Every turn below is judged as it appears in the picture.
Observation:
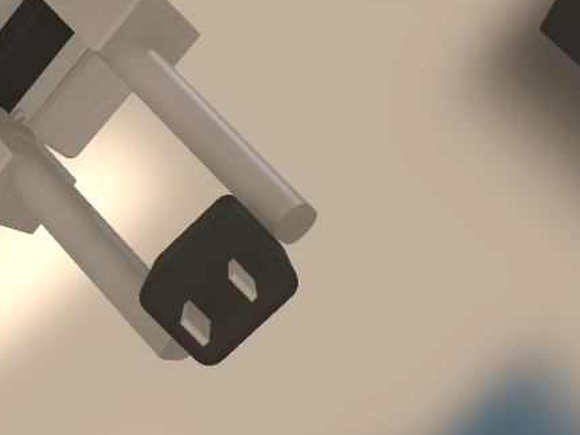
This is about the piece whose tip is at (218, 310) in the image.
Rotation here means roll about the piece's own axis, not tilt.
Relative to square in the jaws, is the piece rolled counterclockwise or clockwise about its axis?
clockwise
